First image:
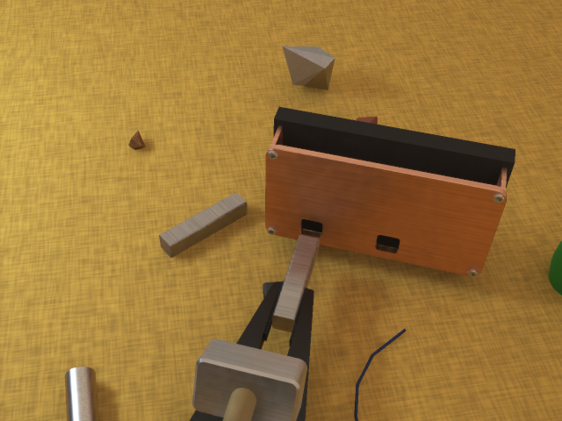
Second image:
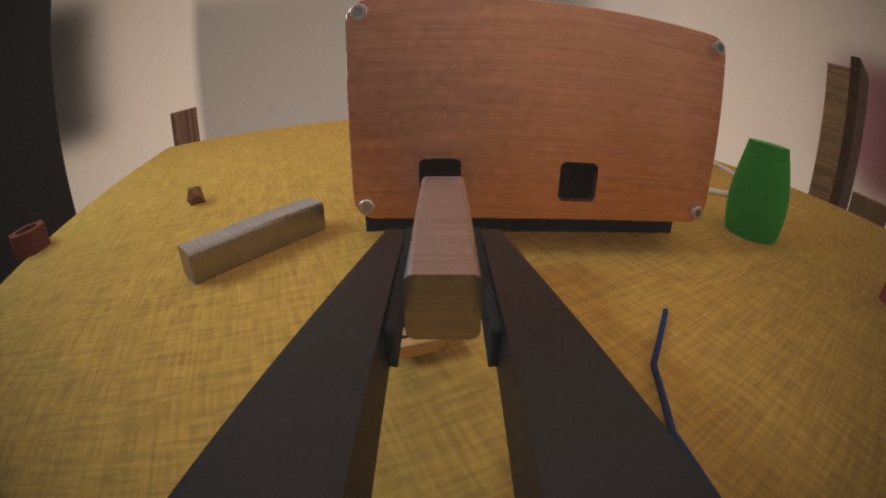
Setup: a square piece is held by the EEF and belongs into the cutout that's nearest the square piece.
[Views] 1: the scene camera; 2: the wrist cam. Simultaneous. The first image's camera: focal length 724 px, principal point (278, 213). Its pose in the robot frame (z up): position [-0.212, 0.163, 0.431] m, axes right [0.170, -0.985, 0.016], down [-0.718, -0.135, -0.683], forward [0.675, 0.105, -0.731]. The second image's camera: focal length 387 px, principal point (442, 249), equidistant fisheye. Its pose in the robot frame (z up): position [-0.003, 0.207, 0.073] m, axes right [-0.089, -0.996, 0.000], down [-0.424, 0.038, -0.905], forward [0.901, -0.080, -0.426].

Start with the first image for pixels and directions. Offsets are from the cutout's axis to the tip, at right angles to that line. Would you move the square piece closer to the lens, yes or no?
Yes
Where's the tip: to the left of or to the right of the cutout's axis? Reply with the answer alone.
right
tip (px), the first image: (308, 243)
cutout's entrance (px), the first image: (311, 228)
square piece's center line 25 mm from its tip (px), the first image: (300, 269)
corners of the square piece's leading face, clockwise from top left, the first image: (299, 234), (319, 238), (318, 252), (298, 248)
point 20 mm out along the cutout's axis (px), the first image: (305, 248)
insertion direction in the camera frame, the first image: [0.26, -0.70, 0.66]
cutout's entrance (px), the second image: (440, 179)
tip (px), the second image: (443, 196)
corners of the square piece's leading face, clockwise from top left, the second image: (421, 176), (464, 176), (463, 215), (422, 215)
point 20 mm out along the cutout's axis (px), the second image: (439, 194)
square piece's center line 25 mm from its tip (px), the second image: (443, 220)
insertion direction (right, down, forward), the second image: [0.00, -0.43, 0.90]
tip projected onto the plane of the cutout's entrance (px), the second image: (443, 187)
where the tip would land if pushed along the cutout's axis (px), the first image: (312, 231)
